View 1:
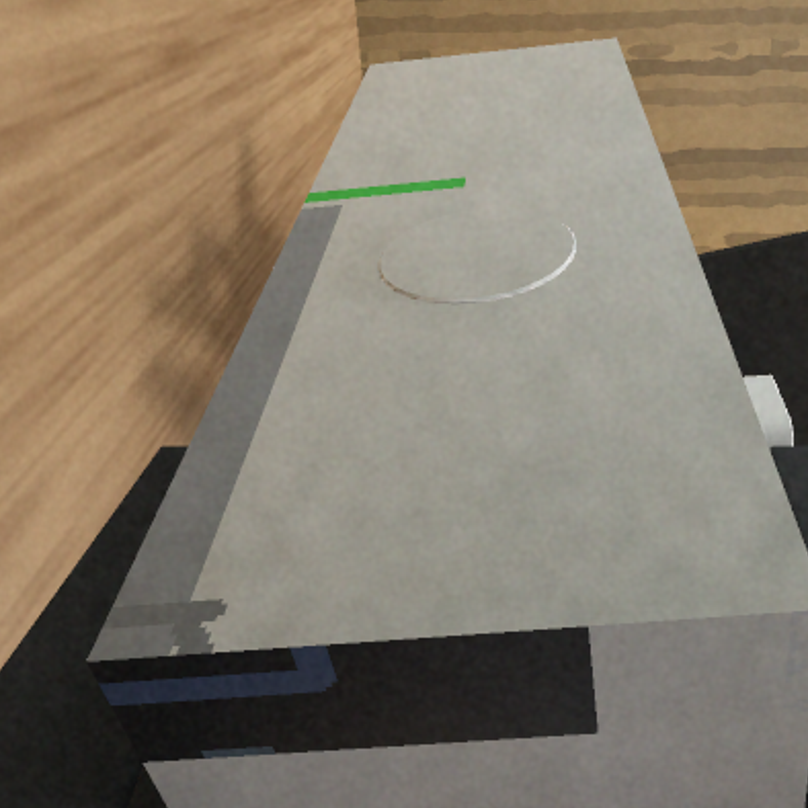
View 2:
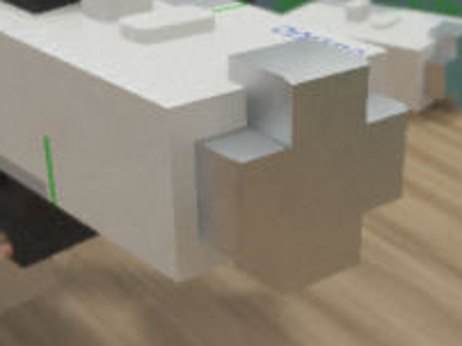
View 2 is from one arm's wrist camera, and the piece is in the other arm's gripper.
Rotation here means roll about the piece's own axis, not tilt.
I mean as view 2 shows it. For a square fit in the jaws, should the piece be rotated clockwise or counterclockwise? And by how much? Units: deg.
counterclockwise, 6°
